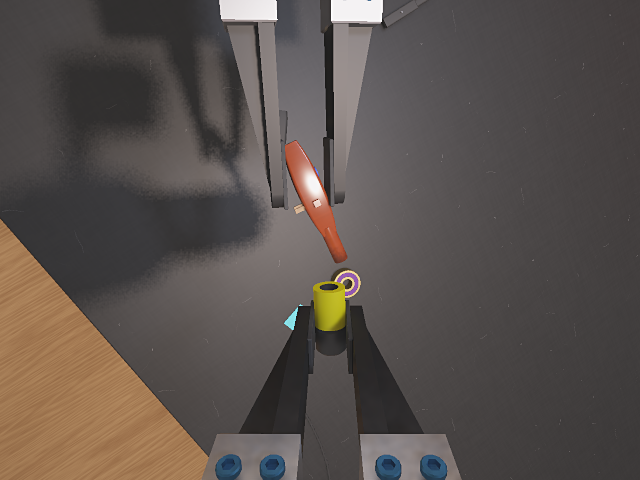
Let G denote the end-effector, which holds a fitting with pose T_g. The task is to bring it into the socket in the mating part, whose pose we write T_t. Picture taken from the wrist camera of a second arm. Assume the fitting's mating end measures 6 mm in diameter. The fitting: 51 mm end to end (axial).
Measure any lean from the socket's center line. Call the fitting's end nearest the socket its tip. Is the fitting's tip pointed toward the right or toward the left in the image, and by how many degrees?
Toward the right, 21°

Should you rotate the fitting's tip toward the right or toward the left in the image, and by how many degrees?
Toward the left, 21°

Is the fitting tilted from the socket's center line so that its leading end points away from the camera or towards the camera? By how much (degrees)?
6° away

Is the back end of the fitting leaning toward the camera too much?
Yes

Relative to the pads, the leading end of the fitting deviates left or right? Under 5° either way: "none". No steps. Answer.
Right

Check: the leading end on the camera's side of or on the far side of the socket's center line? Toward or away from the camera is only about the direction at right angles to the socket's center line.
Far side

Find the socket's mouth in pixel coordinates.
[328, 287]

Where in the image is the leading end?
[341, 259]

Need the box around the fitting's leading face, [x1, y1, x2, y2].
[334, 255, 347, 263]

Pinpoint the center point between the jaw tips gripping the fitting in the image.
[307, 204]

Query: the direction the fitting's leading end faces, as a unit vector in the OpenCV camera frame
[0.40, 0.86, 0.31]

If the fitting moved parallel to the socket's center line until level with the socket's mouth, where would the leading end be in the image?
[341, 262]

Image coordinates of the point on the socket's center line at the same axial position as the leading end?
[328, 283]

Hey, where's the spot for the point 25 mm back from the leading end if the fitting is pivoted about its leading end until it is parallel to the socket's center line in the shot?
[339, 199]

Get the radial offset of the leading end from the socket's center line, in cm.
2.77
